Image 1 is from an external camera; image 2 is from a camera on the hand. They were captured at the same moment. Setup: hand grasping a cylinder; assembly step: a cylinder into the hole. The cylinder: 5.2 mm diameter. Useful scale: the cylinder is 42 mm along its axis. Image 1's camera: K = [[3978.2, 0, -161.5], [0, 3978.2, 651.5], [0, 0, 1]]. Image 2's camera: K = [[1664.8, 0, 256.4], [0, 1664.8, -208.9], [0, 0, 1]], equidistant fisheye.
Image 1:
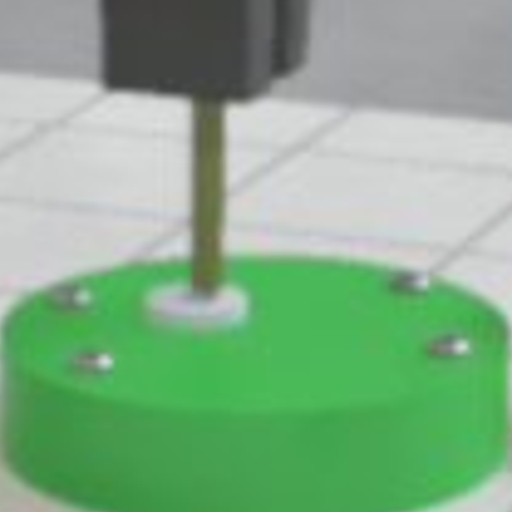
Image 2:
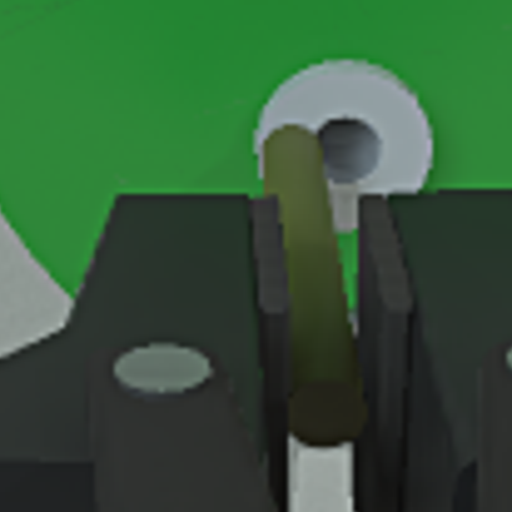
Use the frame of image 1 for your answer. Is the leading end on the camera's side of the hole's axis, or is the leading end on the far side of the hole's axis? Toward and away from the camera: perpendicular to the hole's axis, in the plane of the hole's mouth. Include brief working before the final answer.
Image 1: leading end at (207, 288), hole at (195, 298)
Image 2: leading end at (291, 152), hole at (344, 152)
Let g be the gap along the axis, d the offset away from image 1's camera, and s the offset to the right in image 1
s ≈ 1.7 mm
In image 1 it looks 1.4 mm out along the axis: 0.95 g + 0.3 d = 1.4
In image 2 it looks -4.4 mm across the axis (right is positive): -0.99 d - 0.14 s = -4.4
Solving: g = 0.1 mm, d = 4.2 mm
Answer: Far side
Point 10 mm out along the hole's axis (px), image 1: (196, 233)
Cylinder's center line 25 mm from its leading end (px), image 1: (208, 124)
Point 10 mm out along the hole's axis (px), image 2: (355, 201)
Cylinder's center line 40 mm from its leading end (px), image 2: (323, 399)
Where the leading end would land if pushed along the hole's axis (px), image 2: (291, 151)
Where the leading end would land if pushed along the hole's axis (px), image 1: (207, 289)
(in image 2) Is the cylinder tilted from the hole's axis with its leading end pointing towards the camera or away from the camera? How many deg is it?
0°
